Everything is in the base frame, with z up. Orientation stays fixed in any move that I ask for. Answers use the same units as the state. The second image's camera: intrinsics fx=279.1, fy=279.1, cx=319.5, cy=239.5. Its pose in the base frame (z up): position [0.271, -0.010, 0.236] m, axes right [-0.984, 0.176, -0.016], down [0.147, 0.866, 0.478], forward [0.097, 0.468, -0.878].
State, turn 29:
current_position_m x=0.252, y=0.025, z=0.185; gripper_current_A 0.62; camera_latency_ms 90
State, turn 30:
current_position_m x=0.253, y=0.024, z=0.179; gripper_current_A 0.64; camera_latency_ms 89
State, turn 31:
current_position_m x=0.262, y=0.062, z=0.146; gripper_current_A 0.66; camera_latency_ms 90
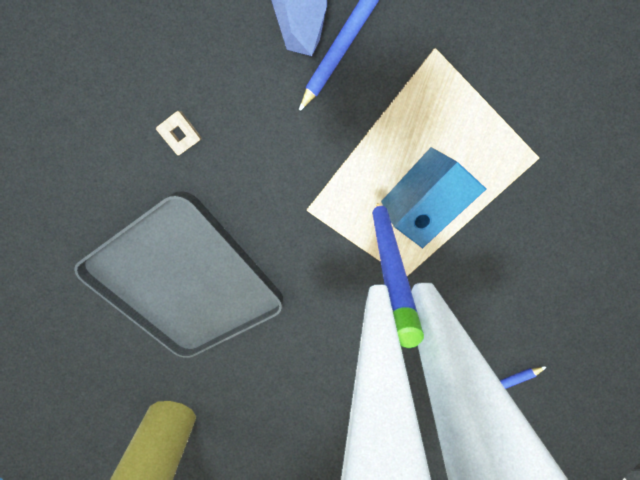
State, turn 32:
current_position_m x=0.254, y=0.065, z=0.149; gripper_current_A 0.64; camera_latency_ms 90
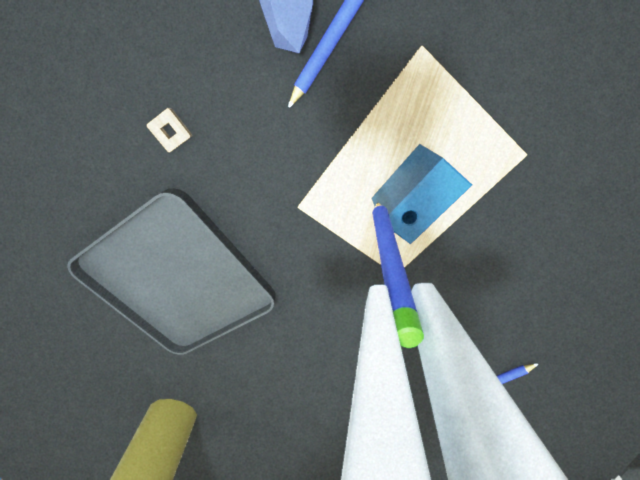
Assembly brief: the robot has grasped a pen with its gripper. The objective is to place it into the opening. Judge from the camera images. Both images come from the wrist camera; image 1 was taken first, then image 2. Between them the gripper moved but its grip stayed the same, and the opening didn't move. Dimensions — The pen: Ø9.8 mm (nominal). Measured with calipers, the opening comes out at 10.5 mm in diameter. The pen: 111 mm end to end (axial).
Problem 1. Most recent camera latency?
90 ms
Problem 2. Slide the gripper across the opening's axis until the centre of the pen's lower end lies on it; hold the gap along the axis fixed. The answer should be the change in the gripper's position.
x=-0.022, y=0.016, z=0.000
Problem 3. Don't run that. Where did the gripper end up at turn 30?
x=0.253, y=0.024, z=0.179
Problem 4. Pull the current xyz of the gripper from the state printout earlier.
x=0.254, y=0.065, z=0.149
